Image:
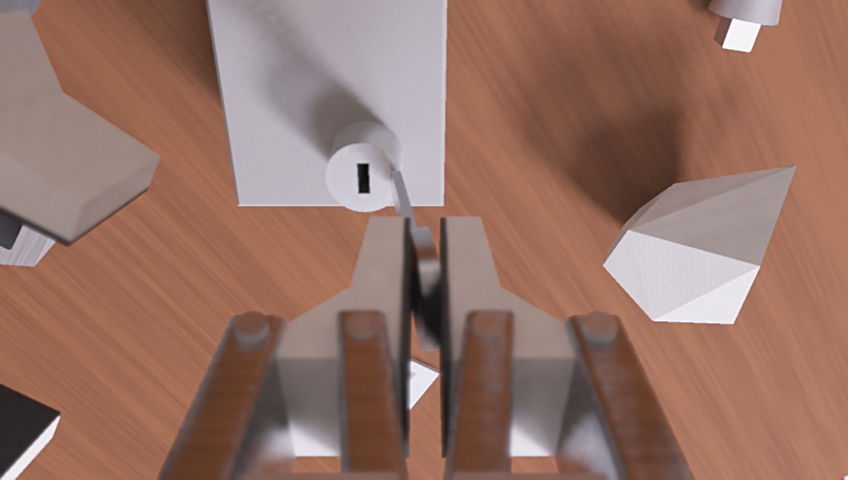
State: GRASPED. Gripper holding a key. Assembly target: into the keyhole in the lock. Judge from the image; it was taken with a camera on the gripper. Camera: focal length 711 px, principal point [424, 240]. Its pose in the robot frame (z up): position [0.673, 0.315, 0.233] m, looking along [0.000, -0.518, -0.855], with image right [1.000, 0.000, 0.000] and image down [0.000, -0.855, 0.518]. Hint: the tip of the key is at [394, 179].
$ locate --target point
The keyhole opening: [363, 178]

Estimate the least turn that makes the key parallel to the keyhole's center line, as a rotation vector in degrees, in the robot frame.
[0, -9, 0]

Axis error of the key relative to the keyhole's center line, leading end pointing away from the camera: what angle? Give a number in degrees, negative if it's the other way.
1

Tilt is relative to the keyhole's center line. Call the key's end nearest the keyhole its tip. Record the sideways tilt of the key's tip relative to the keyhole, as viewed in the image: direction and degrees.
Left, 9°

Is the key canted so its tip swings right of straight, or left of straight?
Left

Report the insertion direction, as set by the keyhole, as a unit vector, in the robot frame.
[0.00, 0.00, -1.00]

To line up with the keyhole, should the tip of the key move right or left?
left

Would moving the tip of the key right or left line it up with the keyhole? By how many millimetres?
left, 7.0 mm

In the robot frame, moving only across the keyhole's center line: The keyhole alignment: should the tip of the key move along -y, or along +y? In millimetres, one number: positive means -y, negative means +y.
-0.1
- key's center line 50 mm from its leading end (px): [431, 313]
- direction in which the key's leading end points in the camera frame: [-0.15, -0.51, 0.85]
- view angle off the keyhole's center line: 27°
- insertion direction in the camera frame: [0.00, -0.52, 0.86]
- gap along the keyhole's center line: 0.3 mm
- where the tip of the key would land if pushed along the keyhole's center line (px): [394, 178]
